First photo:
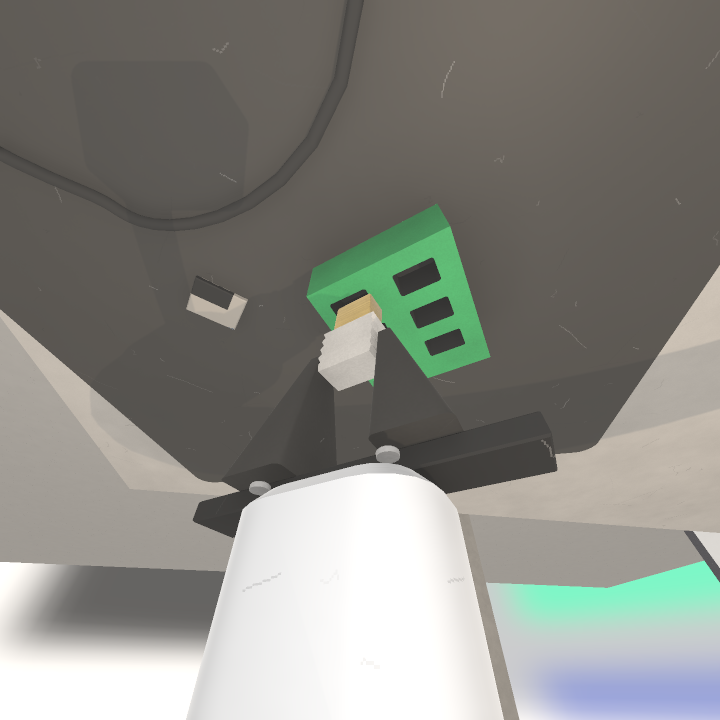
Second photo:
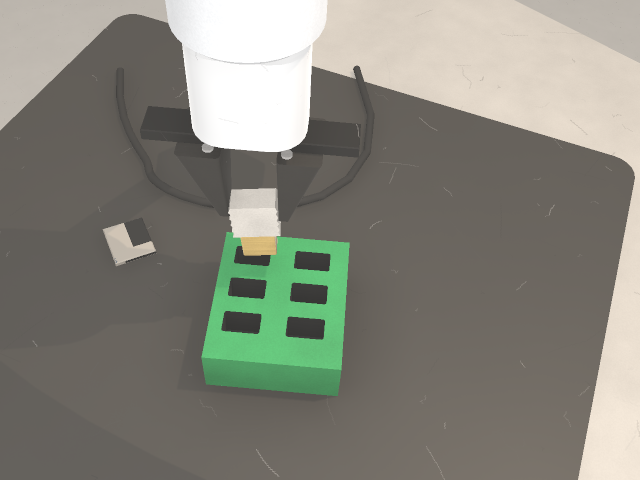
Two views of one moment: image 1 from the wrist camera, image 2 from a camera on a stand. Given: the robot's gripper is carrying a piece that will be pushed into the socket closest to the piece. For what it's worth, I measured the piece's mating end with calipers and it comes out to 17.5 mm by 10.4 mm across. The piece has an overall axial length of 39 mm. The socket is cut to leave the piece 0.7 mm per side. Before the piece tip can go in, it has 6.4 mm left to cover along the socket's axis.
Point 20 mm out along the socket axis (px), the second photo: (251, 232)
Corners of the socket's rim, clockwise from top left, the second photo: (236, 245), (271, 248), (269, 266), (233, 263)
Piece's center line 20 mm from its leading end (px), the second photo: (256, 223)
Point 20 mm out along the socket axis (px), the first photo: (352, 332)

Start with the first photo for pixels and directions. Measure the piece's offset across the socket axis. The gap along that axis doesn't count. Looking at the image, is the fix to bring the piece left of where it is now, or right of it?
The fix is to bring it left.

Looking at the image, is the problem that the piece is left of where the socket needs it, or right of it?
It's right of it.

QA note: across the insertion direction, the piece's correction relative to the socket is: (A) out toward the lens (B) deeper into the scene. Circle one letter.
B

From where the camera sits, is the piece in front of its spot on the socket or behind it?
in front

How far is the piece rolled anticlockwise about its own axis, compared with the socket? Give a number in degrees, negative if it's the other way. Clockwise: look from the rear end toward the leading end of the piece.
4.8
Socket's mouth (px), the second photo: (252, 255)
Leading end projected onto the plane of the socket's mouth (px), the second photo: (261, 255)
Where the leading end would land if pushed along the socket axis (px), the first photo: (359, 301)
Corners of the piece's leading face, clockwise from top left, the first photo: (338, 309), (370, 293), (381, 309), (350, 323)
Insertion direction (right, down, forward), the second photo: [-0.04, 0.62, 0.78]
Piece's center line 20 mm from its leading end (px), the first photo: (356, 338)
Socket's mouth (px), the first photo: (352, 306)

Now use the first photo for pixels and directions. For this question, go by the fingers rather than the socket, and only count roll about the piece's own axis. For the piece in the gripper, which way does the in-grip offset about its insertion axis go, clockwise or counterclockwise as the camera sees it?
counterclockwise

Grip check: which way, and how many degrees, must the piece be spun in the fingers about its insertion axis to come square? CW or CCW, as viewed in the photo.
CW 4.8°
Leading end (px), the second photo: (260, 247)

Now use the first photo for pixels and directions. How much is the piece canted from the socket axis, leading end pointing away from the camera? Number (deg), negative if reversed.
-2.2
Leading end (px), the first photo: (359, 309)

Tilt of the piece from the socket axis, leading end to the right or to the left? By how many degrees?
Right, 4.1°
